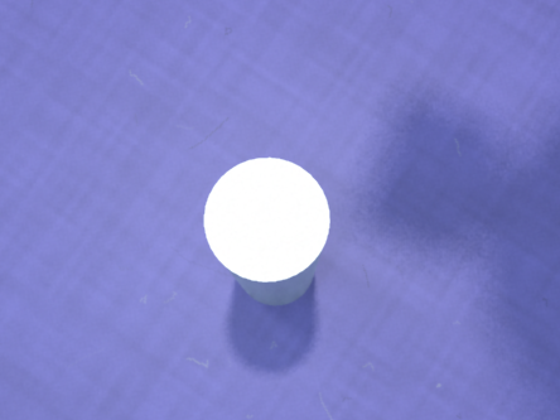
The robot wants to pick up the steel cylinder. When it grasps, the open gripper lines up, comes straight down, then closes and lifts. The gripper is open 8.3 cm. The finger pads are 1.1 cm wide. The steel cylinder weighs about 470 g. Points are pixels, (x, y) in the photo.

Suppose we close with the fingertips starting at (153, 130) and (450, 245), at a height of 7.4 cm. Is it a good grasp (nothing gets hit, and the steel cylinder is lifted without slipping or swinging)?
No.
